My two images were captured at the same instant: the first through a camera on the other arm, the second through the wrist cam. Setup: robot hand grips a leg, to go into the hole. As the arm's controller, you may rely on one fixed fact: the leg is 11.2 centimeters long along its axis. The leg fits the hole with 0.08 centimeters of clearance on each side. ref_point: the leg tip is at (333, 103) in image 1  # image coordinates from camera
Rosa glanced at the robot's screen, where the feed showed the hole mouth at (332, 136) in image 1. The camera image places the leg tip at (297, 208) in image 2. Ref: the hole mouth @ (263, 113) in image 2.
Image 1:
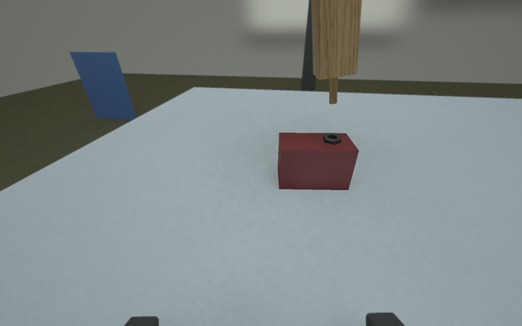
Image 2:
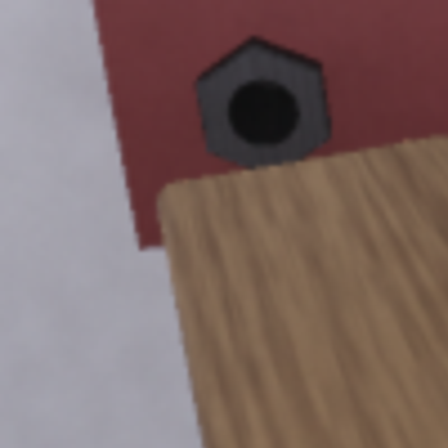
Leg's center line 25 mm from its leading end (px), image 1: (333, 67)
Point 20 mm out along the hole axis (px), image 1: (336, 113)
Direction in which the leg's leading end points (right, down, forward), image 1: [0.16, 0.85, 0.51]
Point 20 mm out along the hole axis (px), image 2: (255, 180)
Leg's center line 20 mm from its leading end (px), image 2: (330, 294)
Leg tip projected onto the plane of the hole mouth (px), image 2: (302, 111)
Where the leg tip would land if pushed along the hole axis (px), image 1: (327, 136)
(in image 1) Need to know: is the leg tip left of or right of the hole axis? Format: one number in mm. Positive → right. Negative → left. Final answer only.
-4
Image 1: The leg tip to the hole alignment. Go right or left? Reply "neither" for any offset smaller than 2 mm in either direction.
Right
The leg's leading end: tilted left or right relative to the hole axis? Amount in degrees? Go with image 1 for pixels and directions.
8 degrees right
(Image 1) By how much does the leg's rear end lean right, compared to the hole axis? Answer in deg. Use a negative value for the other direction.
-8
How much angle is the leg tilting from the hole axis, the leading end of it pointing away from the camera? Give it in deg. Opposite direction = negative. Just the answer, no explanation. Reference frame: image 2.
1
